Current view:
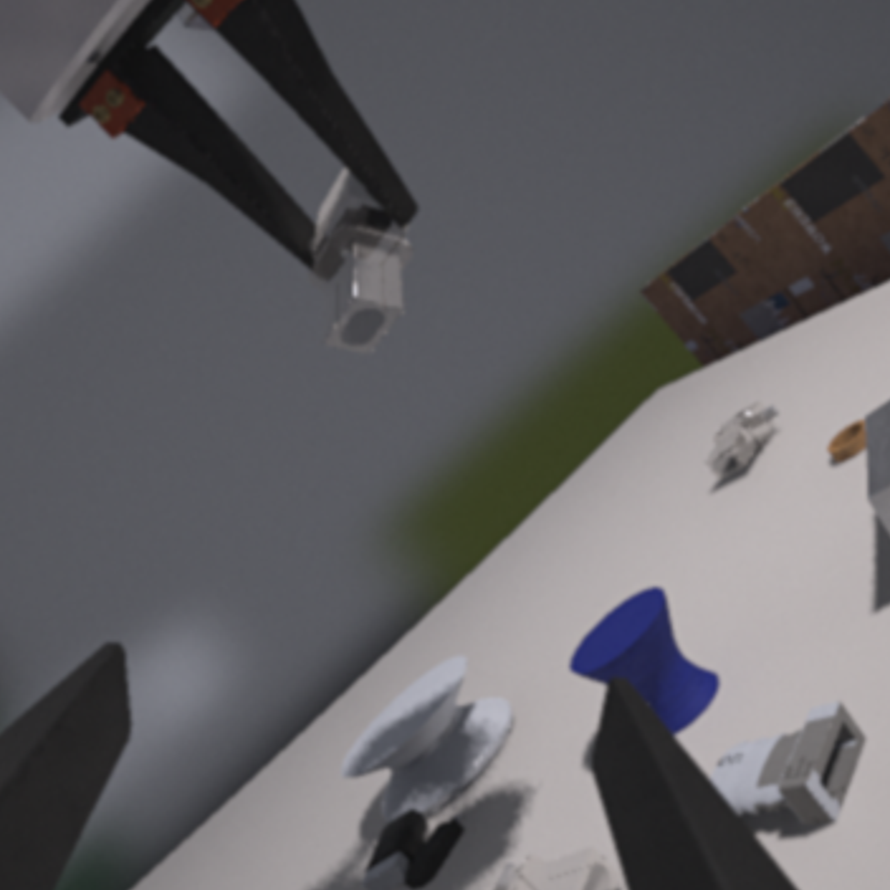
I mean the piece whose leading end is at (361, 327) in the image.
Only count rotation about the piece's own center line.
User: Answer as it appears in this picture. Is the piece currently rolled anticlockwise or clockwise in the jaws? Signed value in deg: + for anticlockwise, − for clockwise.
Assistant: 20
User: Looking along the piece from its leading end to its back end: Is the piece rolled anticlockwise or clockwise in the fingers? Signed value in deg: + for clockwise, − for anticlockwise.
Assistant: -20
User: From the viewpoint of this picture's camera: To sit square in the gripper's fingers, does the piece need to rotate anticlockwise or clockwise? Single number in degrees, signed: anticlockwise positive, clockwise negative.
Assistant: -20
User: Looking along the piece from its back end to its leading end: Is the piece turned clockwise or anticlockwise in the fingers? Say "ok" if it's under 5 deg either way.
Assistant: Clockwise
